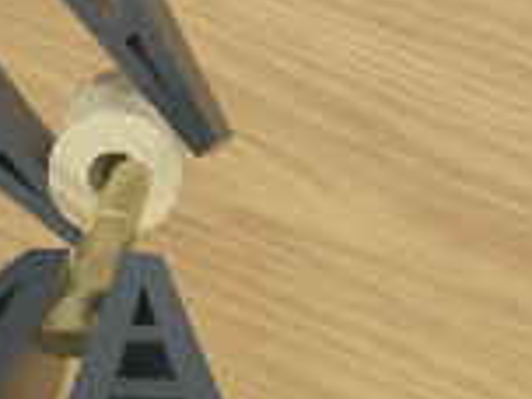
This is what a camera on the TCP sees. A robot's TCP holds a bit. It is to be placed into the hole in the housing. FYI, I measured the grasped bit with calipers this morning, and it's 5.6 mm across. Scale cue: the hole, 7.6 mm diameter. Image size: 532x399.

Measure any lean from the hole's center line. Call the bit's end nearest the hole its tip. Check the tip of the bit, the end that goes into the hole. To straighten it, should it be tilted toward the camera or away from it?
Toward the camera
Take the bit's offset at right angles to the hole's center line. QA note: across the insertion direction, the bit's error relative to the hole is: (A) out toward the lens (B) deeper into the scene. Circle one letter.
A
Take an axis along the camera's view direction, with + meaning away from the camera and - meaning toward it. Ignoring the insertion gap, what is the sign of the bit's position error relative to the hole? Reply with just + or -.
-
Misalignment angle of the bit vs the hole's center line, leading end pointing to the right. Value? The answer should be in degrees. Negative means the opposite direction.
+2
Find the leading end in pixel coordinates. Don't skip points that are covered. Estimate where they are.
(131, 179)
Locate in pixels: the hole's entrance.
(114, 177)
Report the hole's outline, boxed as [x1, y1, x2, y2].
[87, 151, 142, 203]
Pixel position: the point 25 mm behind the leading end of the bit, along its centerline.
(116, 219)
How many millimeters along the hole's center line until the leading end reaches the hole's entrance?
6 mm
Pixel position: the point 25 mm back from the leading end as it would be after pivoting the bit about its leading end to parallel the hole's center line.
(118, 252)
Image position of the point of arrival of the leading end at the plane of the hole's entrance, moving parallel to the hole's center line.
(134, 164)
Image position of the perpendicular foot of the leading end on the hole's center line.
(111, 192)
